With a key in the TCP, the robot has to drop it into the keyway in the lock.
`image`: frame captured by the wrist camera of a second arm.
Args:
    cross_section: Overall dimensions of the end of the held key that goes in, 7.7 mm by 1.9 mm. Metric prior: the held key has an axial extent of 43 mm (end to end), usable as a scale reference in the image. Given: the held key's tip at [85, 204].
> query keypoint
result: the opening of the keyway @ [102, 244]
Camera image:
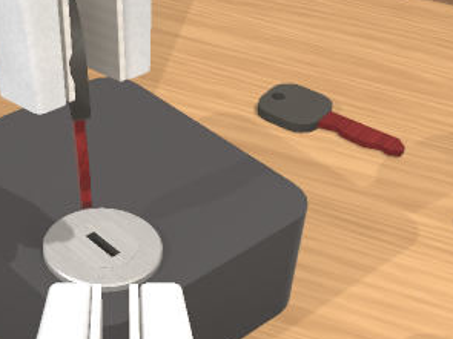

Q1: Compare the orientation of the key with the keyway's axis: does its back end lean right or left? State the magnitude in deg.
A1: 4° left
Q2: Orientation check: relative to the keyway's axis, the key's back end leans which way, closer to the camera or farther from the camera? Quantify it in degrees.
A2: 4° closer
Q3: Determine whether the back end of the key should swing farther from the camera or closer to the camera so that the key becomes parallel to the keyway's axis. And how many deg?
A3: 4° farther
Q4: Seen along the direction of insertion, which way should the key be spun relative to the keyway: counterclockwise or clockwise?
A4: It should be spun counterclockwise.
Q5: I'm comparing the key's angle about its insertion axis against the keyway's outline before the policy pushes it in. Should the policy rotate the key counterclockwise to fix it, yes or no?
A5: Yes.
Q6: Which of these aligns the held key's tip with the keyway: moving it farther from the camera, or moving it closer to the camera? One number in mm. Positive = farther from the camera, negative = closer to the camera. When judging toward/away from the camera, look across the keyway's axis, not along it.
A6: -1.9
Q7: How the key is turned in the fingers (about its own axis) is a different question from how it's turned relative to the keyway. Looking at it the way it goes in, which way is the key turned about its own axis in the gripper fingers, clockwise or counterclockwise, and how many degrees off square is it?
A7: 32° clockwise
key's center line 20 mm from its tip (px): [78, 120]
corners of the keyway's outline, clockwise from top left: [85, 236], [94, 231], [120, 252], [111, 257]
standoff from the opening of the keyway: 8.4 mm
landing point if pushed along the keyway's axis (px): [85, 237]
